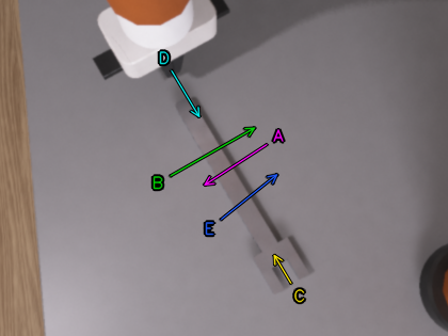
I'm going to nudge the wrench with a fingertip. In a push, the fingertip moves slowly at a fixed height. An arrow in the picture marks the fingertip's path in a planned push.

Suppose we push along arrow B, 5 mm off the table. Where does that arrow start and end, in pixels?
From [170, 175] to [254, 128]

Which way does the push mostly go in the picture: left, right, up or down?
right

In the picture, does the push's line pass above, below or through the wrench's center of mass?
Above it

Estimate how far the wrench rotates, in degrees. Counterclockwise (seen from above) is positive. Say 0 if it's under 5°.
-32
